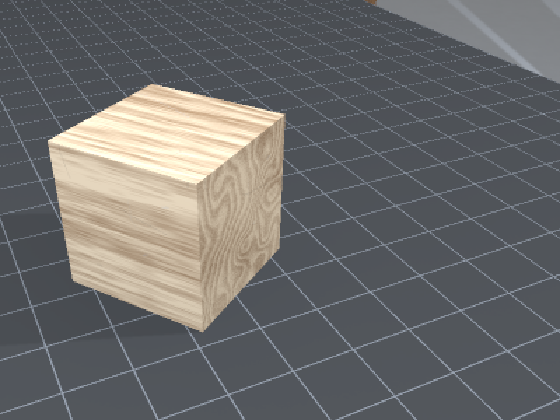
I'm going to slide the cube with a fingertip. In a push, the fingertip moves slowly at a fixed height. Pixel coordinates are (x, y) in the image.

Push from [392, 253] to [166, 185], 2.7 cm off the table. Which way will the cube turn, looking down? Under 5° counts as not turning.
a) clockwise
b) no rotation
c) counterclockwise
b

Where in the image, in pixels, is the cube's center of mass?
[175, 200]

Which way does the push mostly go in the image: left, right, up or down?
left
